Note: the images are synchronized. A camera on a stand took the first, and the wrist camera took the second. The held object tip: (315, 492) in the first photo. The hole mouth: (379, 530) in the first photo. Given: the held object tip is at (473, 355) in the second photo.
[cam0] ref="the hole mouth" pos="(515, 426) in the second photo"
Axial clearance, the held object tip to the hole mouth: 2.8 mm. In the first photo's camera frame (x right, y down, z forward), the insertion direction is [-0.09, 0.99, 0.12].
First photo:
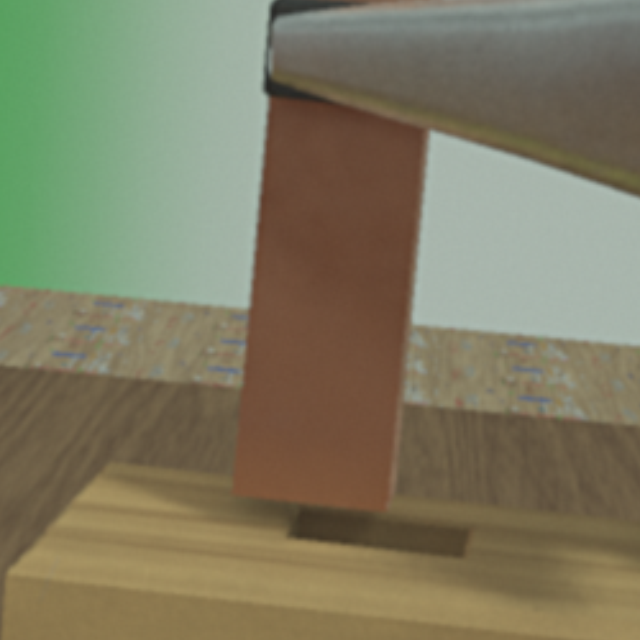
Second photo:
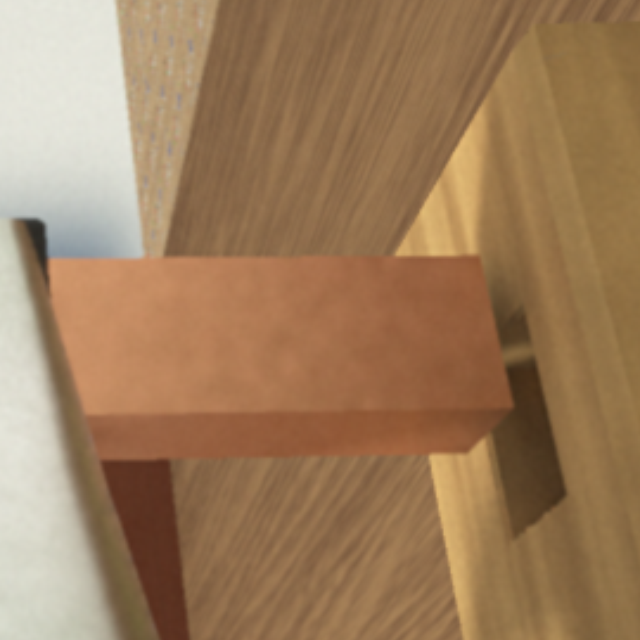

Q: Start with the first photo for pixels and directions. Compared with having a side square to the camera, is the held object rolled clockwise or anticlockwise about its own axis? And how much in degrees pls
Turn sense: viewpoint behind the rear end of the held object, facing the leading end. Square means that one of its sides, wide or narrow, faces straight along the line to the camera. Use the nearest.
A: 5° clockwise
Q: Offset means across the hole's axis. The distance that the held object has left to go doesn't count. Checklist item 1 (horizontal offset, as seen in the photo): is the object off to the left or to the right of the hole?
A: Left
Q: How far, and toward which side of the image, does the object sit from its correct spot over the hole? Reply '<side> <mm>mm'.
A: left 6.7mm
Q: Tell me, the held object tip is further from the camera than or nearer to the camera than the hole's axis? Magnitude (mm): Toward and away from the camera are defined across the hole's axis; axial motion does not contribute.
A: 1.5 mm further
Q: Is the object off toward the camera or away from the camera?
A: away from the camera
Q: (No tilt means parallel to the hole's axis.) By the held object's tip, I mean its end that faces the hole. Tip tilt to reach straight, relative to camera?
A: 2° away from the camera.
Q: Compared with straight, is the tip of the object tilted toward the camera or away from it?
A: The tip is tilted 2° toward the camera.
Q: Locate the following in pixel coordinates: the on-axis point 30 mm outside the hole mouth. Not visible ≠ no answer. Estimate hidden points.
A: (408, 231)
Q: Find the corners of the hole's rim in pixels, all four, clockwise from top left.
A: (300, 505), (470, 524), (463, 557), (284, 536)
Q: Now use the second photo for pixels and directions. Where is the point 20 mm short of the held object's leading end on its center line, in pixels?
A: (261, 358)
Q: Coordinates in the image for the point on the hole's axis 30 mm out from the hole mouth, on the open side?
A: (188, 436)
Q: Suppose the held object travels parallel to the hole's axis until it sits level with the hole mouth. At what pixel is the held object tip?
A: (504, 354)
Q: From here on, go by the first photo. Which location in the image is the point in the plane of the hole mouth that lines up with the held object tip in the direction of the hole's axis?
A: (312, 520)
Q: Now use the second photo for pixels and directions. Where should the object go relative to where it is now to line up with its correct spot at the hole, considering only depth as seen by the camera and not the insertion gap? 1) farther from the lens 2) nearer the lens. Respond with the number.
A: 2
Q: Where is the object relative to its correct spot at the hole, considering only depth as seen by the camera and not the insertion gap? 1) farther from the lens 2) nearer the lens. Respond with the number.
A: 1
